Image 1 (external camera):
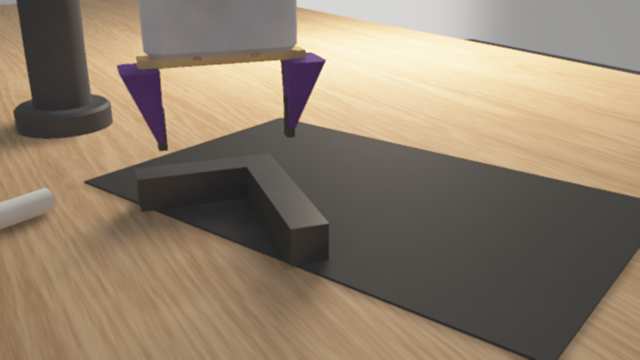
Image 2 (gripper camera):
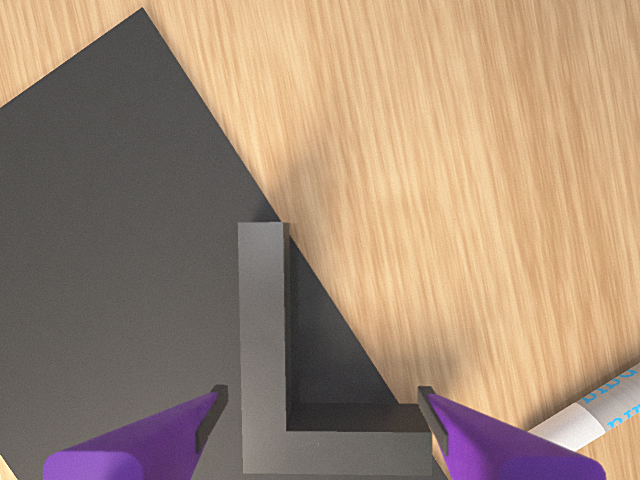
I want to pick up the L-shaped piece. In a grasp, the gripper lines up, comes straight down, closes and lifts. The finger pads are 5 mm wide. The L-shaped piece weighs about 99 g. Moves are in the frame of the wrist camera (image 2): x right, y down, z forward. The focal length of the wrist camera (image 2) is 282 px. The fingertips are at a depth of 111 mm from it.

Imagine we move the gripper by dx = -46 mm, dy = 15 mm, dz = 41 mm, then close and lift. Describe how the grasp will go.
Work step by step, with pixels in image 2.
Open fingertips: [168, 380] and [305, 380]
Their height above the table: 17 mm
Way in: clear.
The fingers overlap it by 7 mm from their tips.
Width at the pads: 22 mm
Once gripped, the pads press on it head-on.
Weight: about 99 g
Center of mass: [300, 375], 18 mm horizontally from the middle of where it's gripped
The pads can hold that.
Answer: It's held firmly, and lifts cleanly.

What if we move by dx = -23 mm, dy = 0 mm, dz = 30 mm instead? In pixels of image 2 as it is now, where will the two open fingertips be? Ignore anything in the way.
[203, 361] and [350, 361]
